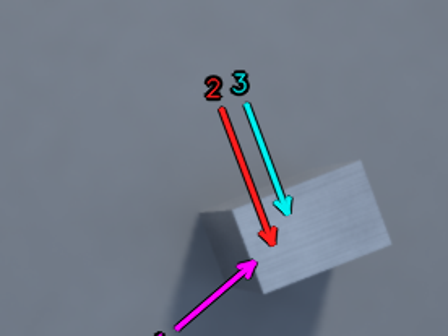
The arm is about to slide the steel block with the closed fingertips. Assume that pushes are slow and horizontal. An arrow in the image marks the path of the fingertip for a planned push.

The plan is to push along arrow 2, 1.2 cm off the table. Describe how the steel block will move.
It slides, and turns counterclockwise by about 50° (seen from above).
